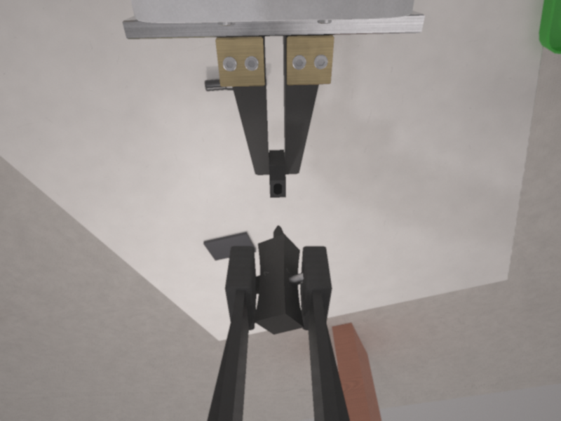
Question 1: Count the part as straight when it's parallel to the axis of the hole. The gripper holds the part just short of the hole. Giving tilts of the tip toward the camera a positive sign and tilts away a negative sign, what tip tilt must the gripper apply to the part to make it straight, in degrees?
-3°
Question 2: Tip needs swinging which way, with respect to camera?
Away from the camera.
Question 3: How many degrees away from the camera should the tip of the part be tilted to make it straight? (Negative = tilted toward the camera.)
3°
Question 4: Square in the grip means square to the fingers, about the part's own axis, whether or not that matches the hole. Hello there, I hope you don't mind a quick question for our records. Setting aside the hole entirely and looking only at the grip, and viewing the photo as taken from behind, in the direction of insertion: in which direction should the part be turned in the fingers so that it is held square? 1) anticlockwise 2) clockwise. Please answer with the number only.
2
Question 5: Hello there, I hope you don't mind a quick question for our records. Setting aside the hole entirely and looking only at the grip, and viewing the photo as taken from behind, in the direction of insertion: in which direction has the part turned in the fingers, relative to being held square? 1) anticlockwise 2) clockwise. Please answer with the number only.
1
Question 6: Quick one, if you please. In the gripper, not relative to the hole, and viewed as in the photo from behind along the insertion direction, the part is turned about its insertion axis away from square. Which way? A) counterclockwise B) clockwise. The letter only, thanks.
A
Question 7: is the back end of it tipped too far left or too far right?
left
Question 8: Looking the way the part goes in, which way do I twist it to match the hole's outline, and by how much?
Clockwise, 31°
